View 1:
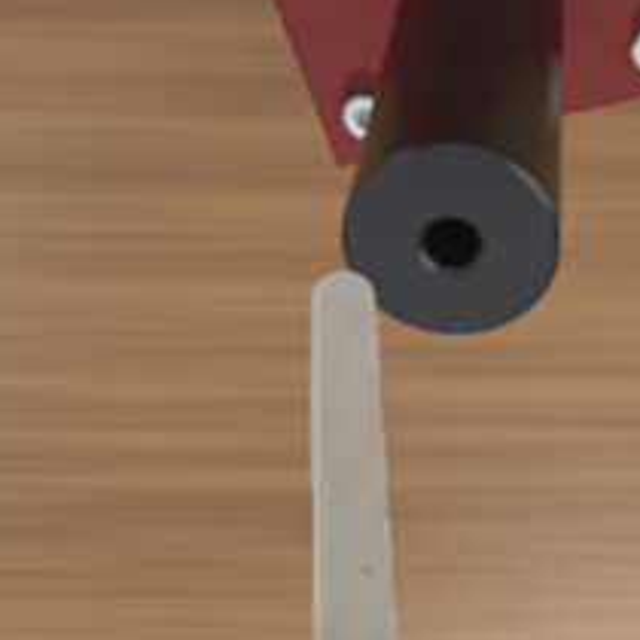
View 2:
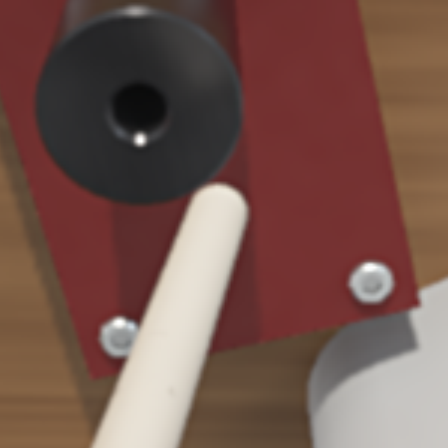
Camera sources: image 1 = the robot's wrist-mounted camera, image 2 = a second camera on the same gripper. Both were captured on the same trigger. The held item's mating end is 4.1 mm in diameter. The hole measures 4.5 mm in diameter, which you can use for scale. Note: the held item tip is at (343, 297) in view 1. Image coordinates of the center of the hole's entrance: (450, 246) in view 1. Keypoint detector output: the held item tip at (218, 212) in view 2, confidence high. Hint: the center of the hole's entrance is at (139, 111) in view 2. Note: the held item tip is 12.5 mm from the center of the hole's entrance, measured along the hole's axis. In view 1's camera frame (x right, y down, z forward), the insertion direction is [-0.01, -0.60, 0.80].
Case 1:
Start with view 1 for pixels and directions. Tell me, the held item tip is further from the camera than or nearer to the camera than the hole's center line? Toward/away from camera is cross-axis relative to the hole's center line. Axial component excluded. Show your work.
View 1: tip at (343, 297), hole at (450, 246)
View 2: tip at (218, 212), hole at (139, 111)
Let g be the gap along the axis, d the offset away from view 1's camera, and s the offset to the right in view 1
s ≈ -6.8 mm
In view 1 it looks 4.4 mm out along the axis: 0.51 g + 0.86 d + 0.05 s = 4.4
In view 2 it looks 6.4 mm out along the axis: 0.33 g - 0.94 d - 0.08 s = 6.4
Solving: g = 12.4 mm, d = -1.9 mm
Final answer: Nearer
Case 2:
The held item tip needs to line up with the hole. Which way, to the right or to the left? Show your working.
Tip at (343, 297), hole at (450, 246)
Gap along the axis ≈ 12.5 mm
Pushed straight in, it lands at (364, 207)
Its miss has a component of 92.0 px to the left
Scale that way ≈ 13.53 px/mm
Offset = 92.0 / 13.53 = 6.8 mm
Final answer: Right
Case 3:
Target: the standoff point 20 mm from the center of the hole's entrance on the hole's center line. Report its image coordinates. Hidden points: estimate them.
(430, 404)
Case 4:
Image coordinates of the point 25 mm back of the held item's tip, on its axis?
(352, 550)
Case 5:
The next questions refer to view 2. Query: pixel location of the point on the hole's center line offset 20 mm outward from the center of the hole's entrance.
(126, 211)
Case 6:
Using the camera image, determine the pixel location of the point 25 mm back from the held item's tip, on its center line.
(158, 381)
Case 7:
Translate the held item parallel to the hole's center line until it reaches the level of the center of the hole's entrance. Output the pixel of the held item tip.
(217, 150)
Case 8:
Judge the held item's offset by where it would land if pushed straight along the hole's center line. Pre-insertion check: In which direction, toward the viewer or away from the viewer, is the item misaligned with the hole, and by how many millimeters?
Away from the viewer, 3.0 mm
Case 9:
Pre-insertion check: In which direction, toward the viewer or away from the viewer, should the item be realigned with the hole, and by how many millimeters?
Toward the viewer, 3.0 mm
